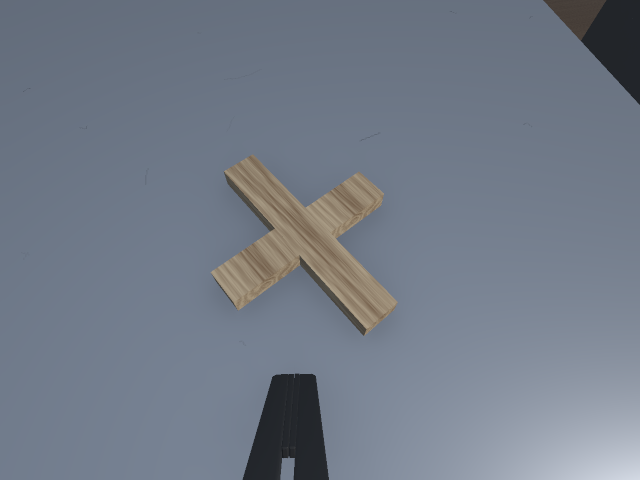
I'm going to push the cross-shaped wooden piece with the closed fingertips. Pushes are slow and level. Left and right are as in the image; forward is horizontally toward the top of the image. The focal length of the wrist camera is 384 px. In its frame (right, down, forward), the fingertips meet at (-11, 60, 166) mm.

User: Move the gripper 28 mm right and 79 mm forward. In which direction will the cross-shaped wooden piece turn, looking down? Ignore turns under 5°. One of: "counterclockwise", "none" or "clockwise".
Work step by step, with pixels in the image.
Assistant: The push goes from (294, 377) to (352, 223).
In the image, it goes mostly up.
The center of mass is at (302, 236).
The push's line passes right of the center of mass.
Pushing up, right of the center of mass, turns it counterclockwise.
Answer: counterclockwise
